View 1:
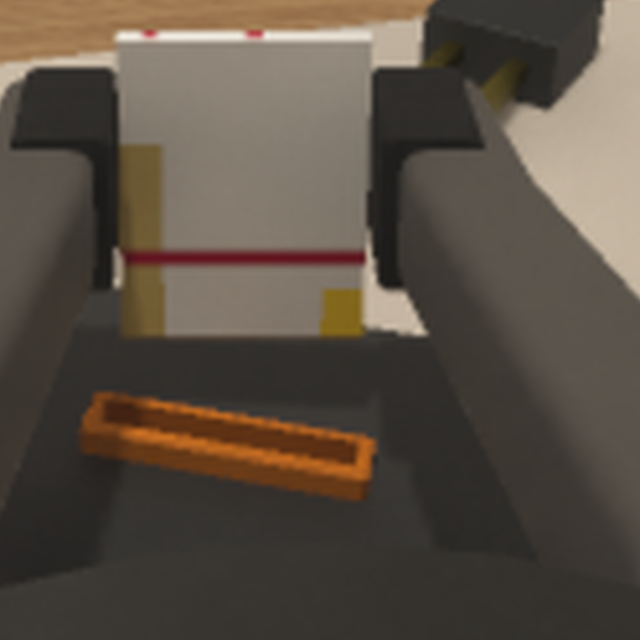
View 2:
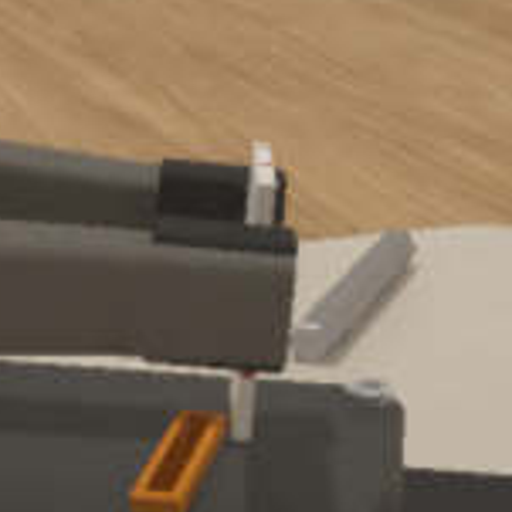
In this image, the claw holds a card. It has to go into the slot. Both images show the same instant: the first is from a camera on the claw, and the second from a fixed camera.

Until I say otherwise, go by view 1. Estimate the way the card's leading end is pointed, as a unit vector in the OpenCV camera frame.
[0.00, 0.94, 0.35]
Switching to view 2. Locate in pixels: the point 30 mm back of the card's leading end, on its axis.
(262, 178)
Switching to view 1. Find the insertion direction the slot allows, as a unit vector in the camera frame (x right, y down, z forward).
[-0.05, 0.90, 0.44]
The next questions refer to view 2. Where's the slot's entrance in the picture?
(180, 451)
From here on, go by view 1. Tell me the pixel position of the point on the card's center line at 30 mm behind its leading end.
(244, 54)
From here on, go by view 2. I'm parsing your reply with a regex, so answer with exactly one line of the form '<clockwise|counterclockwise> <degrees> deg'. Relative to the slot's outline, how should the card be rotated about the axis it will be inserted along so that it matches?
clockwise 12 deg
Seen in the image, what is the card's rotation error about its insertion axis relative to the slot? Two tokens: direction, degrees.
anticlockwise 12
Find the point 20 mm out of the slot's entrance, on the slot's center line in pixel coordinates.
(178, 304)
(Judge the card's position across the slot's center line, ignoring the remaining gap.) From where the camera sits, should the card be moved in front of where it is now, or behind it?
behind
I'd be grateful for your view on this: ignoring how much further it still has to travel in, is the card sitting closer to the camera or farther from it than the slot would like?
closer
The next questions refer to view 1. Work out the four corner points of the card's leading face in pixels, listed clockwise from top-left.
(122, 327), (360, 327), (362, 338), (121, 338)
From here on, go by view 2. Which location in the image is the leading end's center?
(239, 408)
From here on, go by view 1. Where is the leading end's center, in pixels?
(241, 333)
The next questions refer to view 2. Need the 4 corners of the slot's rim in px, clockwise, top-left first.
(187, 413), (214, 415), (172, 492), (143, 490)
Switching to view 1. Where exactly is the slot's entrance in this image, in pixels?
(228, 431)
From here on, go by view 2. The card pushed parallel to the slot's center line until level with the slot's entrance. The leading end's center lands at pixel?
(239, 454)
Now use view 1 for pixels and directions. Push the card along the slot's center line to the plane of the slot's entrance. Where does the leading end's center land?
(237, 384)
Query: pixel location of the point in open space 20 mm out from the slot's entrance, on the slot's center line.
(241, 259)
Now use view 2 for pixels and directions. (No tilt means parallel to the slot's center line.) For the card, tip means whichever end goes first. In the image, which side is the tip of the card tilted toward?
Left
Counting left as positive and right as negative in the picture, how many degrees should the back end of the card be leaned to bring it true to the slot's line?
5°
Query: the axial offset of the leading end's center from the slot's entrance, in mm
6.4 mm
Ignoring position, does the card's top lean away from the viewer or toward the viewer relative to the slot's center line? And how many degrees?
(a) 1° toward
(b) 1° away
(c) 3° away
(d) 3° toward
c
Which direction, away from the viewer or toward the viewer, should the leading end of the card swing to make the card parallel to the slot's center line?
Away
